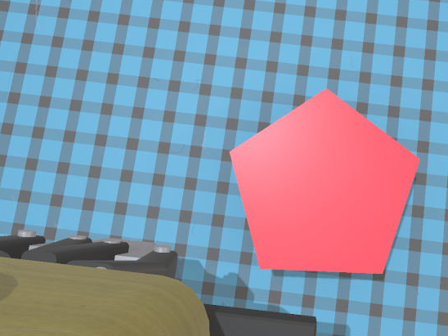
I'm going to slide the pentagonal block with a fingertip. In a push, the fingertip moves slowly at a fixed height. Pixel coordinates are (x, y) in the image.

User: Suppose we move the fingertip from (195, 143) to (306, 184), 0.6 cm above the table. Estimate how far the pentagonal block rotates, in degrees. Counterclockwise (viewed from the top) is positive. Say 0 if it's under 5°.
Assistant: 0
